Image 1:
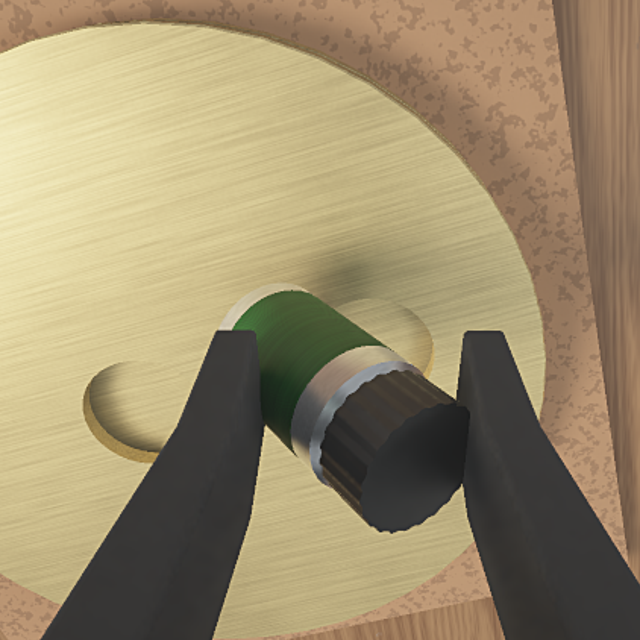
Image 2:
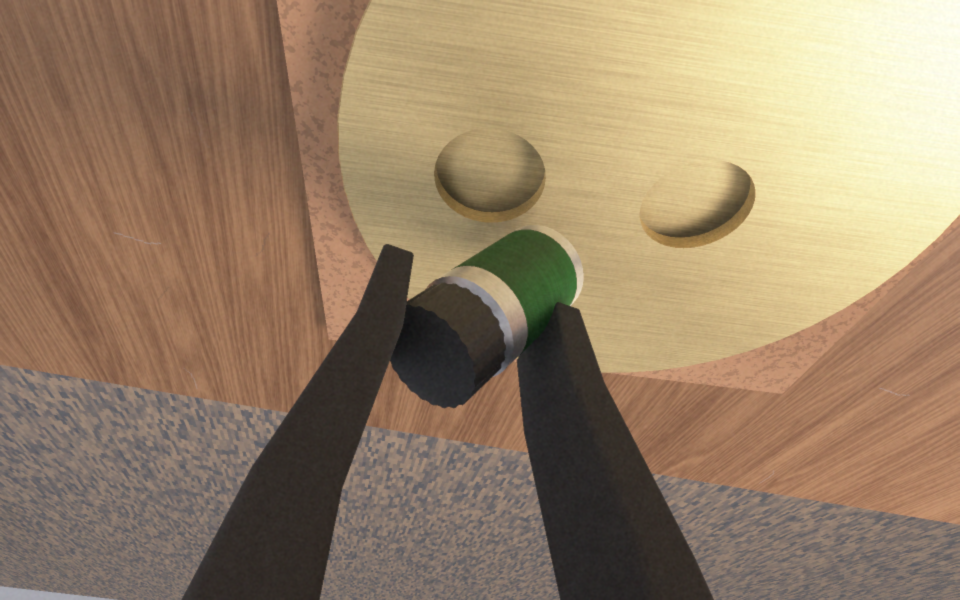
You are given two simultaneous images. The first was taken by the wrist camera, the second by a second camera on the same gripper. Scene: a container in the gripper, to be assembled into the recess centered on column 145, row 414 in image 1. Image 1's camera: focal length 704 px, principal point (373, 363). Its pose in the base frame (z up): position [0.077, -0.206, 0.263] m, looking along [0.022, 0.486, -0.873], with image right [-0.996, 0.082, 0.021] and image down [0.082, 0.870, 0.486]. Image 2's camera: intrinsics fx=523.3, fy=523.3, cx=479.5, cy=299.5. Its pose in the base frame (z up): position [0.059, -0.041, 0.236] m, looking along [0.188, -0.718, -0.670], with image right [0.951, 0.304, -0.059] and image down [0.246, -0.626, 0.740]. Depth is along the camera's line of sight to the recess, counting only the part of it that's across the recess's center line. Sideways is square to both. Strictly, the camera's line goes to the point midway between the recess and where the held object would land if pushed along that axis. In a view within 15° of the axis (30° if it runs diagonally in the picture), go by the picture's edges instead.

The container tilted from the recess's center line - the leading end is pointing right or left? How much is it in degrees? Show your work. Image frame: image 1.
Leading end at (266, 337)
50 mm back along its center line: (408, 457)
If it were straight, that would be at (231, 481)
The difference has a component of 161.3 px right
At about 6.01 px/mm, that's 161.3 / 6.01 = 26.8 mm
Its back end leans asin(26.8 / 50) = 32° that way, so its leading end points left
Answer: 32° left
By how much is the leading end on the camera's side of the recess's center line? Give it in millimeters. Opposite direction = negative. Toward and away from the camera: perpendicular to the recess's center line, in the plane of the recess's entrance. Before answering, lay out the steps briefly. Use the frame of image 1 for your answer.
Image 1: leading end at (266, 337), recess at (145, 414)
Image 2: leading end at (543, 266), recess at (696, 207)
Let g be the gap along the axis, d the offset away from image 1's camera, and s the offset to the right in image 1
s ≈ 19.7 mm
In image 1 it looks -25.3 mm out along the axis: 0.6 g + 0.8 d - 0.07 s = -25.3
In image 2 it looks 1.1 mm out along the axis: 0.66 g - 0.17 d - 0.73 s = 1.1
Solving: g = 13.2 mm, d = -39.8 mm
Answer: 39.8
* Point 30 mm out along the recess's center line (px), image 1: (109, 490)
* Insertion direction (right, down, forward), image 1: [-0.02, -0.49, 0.87]
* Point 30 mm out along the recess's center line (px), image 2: (722, 283)
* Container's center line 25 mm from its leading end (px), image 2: (497, 302)
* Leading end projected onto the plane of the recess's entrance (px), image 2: (542, 236)
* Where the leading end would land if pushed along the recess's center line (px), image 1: (273, 311)
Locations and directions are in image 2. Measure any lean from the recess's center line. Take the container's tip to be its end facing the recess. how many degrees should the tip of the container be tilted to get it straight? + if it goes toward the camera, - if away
+26°
